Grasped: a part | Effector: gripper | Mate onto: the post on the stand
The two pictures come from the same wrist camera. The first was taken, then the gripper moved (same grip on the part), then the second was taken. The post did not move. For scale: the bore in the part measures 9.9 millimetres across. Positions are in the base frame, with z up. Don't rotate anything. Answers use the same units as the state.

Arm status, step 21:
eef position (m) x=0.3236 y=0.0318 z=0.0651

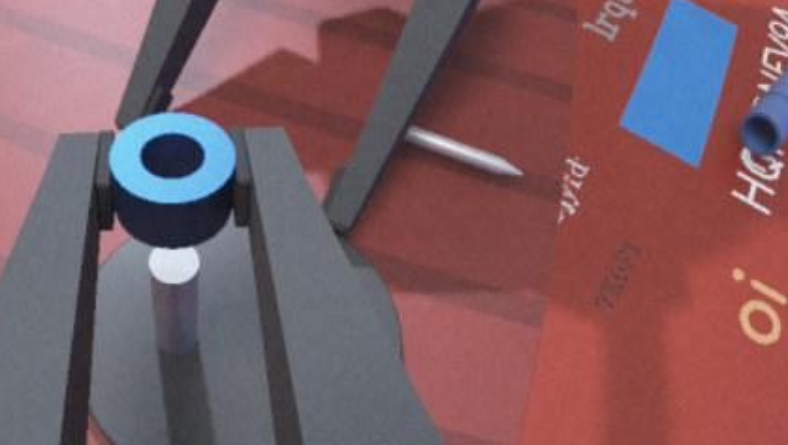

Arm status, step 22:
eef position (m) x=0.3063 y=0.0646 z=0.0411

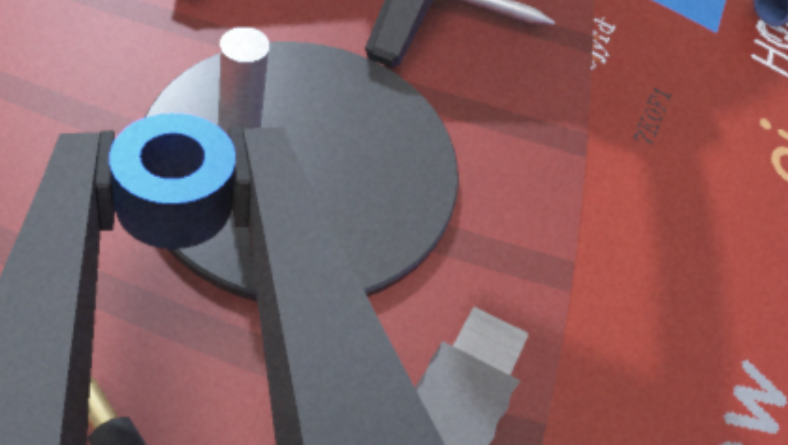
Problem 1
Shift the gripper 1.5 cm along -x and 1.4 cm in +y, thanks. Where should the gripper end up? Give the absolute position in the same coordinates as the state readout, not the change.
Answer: x=0.2913 y=0.0786 z=0.0411
